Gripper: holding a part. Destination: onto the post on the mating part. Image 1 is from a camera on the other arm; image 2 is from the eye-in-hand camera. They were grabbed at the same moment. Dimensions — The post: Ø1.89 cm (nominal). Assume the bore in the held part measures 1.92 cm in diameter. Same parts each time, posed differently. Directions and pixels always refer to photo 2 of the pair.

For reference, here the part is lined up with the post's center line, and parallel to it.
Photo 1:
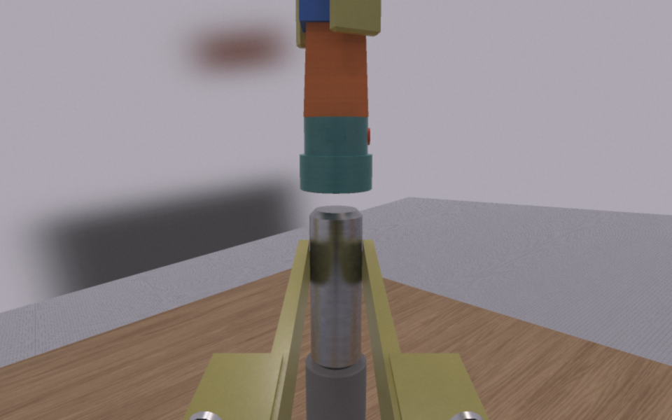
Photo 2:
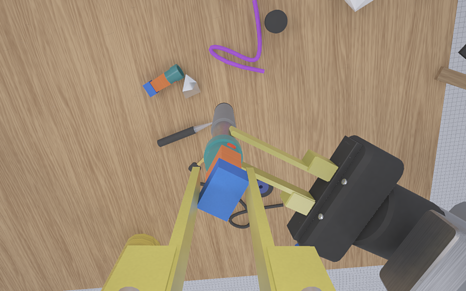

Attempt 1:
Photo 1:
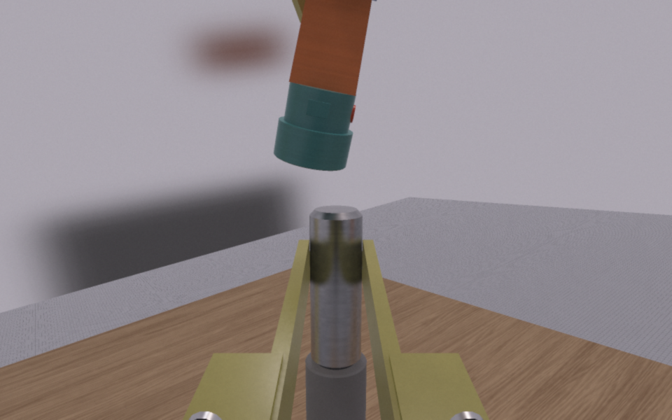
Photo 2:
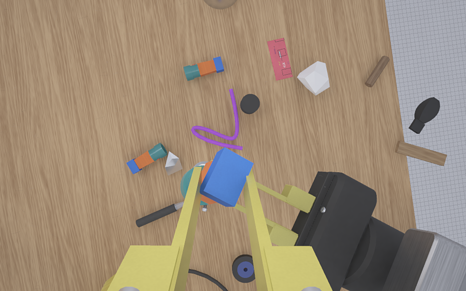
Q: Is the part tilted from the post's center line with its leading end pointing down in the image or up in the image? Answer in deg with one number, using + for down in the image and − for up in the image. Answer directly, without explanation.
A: 6
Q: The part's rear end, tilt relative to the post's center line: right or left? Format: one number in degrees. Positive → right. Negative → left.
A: 14

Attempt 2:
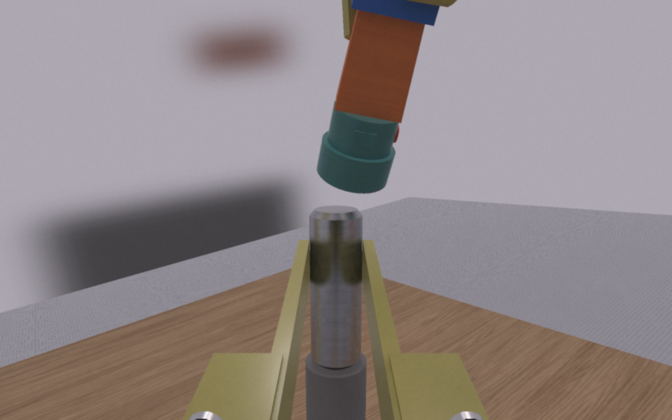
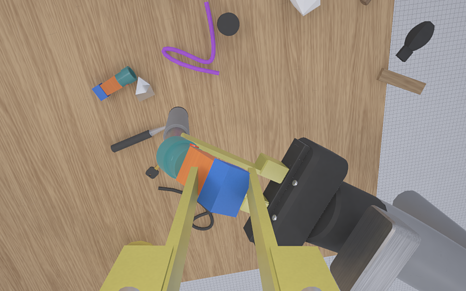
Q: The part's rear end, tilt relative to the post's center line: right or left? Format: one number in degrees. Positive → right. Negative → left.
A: 25

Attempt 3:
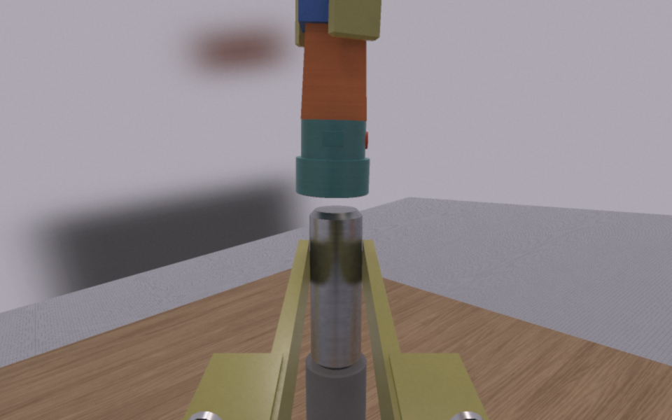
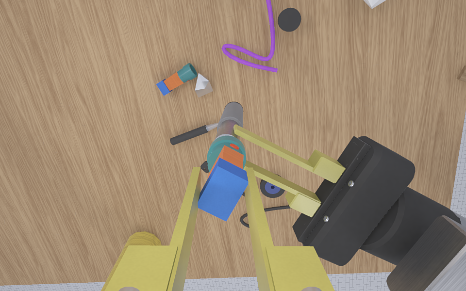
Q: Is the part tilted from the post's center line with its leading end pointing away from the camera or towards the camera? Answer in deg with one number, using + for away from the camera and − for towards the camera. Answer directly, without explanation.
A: 1
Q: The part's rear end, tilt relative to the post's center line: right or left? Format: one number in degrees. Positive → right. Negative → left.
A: 1

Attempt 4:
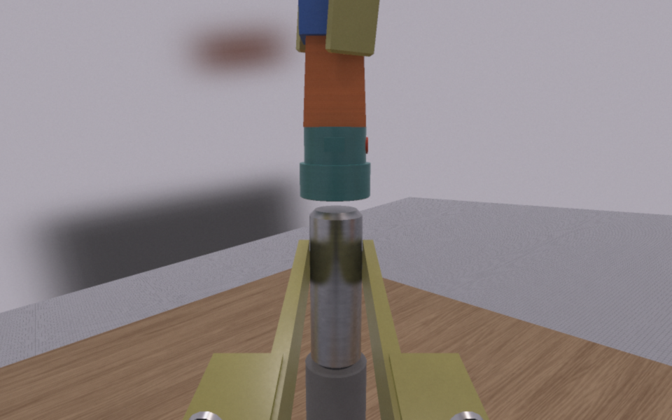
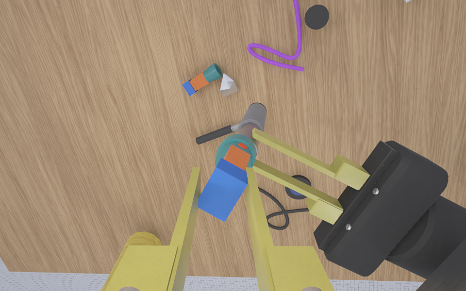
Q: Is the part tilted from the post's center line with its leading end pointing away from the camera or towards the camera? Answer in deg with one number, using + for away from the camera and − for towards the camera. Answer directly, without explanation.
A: 0
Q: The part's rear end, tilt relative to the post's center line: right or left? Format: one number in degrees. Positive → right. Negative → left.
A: 0

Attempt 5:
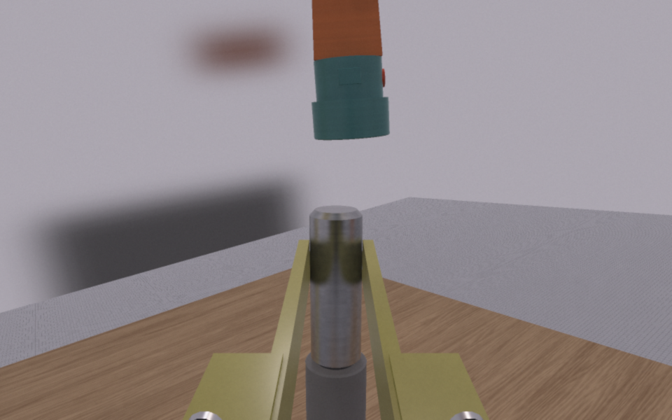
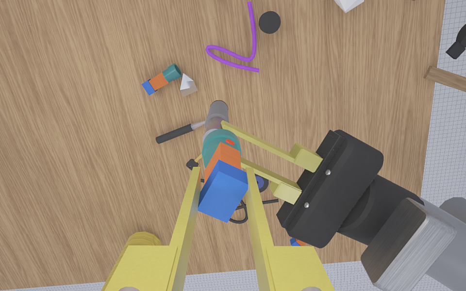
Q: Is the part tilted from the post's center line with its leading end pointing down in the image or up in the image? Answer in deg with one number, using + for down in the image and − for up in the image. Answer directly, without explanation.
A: -5
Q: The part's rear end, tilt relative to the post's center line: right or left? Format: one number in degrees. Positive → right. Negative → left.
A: 1
